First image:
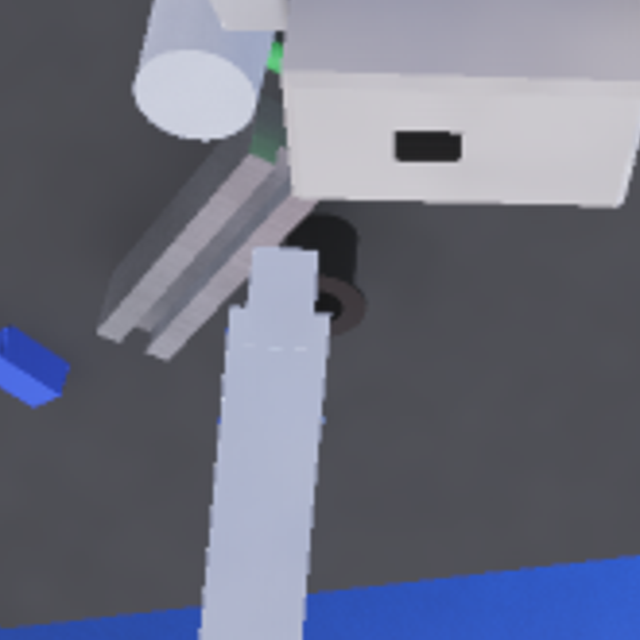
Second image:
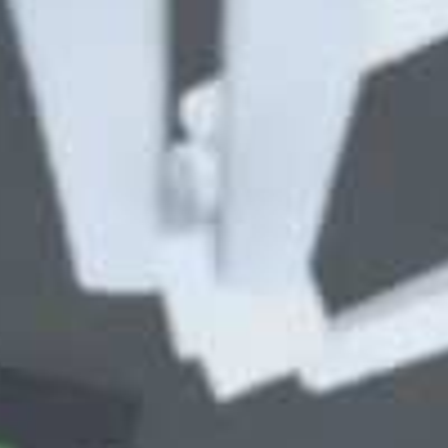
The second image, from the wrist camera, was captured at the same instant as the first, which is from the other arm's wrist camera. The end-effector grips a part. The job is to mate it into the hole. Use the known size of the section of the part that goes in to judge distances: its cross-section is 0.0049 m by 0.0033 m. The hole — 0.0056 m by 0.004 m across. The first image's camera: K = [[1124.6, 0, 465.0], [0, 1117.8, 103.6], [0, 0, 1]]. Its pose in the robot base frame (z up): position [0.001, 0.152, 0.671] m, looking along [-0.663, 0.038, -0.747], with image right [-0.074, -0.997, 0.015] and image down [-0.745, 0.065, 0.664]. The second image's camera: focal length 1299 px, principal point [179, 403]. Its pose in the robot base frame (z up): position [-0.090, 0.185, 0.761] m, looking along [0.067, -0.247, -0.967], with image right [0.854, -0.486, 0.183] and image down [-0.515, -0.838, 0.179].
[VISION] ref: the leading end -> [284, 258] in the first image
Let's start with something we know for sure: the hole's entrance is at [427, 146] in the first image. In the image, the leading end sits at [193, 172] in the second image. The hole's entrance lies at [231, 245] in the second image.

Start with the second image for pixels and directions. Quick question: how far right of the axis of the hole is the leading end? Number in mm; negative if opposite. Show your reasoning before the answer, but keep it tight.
Leading end at [193, 172], hole at [231, 245]
Gap along the axis ≈ 10.3 mm
Pushed straight in, it lands at [186, 167]
Its miss has a component of 45.4 px left
Scale that way ≈ 8.11 px/mm
Offset = 45.4 / 8.11 = 5.6 mm
Answer: -5.6
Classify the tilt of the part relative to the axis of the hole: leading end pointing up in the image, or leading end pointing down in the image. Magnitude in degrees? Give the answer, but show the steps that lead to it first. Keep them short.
Leading end at [193, 172]
50 mm back along its center line: [192, 237]
If it were straight, that would be at [246, 208]
The difference has a component of 29.4 px down in the image
At about 13.09 px/mm, that's 29.4 / 13.09 = 2.2 mm
Its back end leans asin(2.2 / 50) = 3° that way, so its leading end points up in the image
Answer: up, 3 deg
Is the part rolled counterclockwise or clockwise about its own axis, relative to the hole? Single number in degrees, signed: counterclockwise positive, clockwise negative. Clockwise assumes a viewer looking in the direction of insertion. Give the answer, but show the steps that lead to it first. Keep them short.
Across its leading end, its midline runs from [179, 175] to [207, 168]
Matched to the hole, that would run from [179, 177] to [207, 166]
So it's rolled about 9° clockwise
Answer: -9
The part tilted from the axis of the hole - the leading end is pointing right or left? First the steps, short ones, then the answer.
Leading end at [193, 172]
50 mm back along its center line: [192, 237]
If it were straight, that would be at [246, 208]
The difference has a component of 53.7 px left
At about 12.96 px/mm, that's 53.7 / 12.96 = 4.1 mm
Its back end leans asin(4.1 / 50) = 5° that way, so its leading end points right
Answer: right
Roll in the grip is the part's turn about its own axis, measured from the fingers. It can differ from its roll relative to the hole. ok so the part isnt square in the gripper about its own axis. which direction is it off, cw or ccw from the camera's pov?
ccw
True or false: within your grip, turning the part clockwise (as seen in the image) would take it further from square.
False
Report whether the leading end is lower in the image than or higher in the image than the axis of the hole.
higher
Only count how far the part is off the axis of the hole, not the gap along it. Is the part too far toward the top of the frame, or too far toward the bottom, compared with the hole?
Too far toward the top
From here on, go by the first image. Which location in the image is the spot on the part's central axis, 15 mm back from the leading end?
[267, 447]
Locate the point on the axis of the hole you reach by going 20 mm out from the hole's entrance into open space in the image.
[424, 361]
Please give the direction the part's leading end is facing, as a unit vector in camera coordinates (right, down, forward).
[-0.02, -0.81, 0.59]
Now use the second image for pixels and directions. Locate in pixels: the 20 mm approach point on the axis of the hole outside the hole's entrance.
[251, 266]
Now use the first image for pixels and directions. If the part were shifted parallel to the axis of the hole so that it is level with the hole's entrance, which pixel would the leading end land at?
[296, 155]
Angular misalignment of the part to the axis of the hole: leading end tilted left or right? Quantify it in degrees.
left, 1 deg
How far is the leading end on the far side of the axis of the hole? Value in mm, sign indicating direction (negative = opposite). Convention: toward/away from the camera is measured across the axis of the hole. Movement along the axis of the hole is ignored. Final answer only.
2.2
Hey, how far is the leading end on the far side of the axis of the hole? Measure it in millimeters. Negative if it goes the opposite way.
2.2
